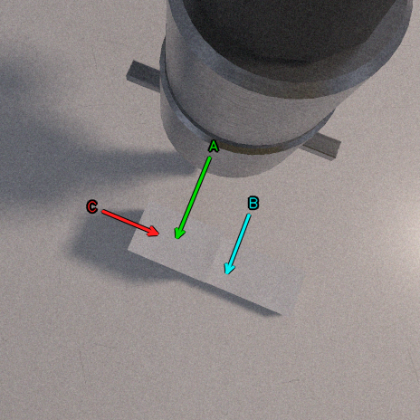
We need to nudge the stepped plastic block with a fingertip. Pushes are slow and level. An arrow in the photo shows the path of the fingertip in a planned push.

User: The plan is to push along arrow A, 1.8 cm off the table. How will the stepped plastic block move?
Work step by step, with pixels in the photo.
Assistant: The push goes from (209, 157) to (177, 237).
In the photo, it goes mostly down.
The center of mass is at (197, 252).
The push's line passes left of the center of mass.
Pushing down, left of the center of mass, turns it counterclockwise.
Answer: It slides, and turns counterclockwise by about 15° (seen from above).
